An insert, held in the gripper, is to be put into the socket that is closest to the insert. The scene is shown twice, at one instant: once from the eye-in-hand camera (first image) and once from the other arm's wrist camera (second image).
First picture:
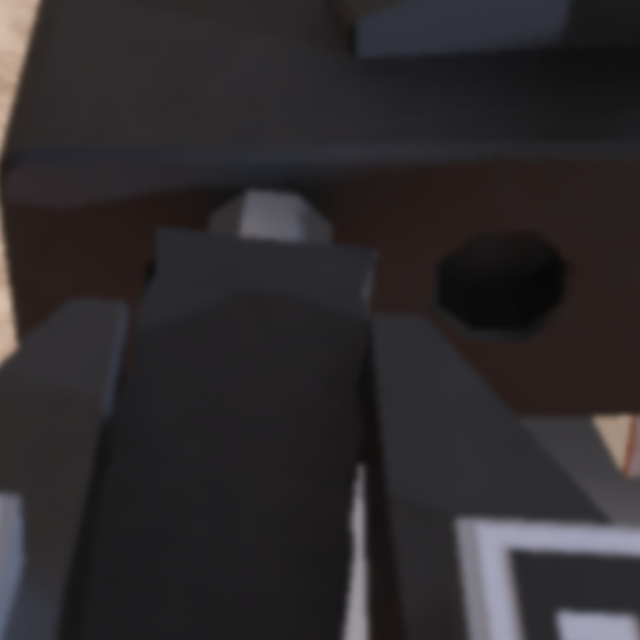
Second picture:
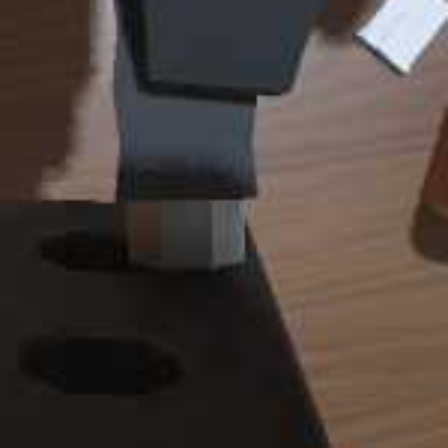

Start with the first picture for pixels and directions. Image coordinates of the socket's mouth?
[210, 290]

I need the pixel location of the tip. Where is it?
[271, 235]

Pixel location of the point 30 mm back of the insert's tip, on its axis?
[228, 523]

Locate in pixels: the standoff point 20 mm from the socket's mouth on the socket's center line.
[203, 458]

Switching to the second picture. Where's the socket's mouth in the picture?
[105, 250]

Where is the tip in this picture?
[186, 257]

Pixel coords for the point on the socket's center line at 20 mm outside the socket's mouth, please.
[112, 42]

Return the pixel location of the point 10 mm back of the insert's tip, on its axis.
[184, 148]

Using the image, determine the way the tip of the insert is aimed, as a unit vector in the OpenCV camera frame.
[0.03, 0.98, 0.20]

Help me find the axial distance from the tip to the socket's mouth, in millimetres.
1.4 mm

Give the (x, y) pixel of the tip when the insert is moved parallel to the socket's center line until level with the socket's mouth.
[185, 272]

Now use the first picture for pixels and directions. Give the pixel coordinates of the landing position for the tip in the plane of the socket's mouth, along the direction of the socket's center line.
[270, 225]

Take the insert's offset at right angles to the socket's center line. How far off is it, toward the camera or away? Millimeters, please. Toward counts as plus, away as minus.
+7.5 mm

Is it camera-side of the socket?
Yes.

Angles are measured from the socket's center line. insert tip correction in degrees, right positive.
-6

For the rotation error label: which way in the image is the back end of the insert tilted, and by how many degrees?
Left, 6°

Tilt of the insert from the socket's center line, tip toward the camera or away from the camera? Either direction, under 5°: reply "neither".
neither

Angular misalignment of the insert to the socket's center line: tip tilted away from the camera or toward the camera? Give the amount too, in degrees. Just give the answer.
toward, 4°
